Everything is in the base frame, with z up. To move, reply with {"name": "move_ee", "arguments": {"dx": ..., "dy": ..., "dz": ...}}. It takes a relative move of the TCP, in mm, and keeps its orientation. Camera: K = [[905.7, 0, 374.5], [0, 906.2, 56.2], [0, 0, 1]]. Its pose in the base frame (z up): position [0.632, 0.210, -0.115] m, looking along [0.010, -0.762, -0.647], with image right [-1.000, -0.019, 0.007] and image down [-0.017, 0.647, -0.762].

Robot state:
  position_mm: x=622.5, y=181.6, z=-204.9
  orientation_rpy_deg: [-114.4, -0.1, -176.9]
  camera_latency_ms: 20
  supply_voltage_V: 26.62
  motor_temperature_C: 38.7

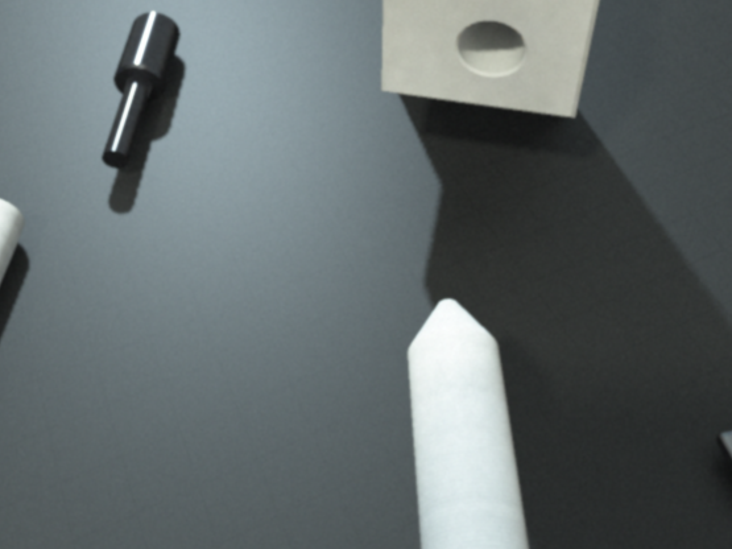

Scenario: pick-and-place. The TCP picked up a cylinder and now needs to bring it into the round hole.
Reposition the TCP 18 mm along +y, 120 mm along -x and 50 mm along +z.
{"name": "move_ee", "arguments": {"dx": -120.0, "dy": 18.0, "dz": 50.0}}
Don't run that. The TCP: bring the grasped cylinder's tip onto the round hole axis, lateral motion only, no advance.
{"name": "move_ee", "arguments": {"dx": -0.4, "dy": 0.1, "dz": 2.0}}
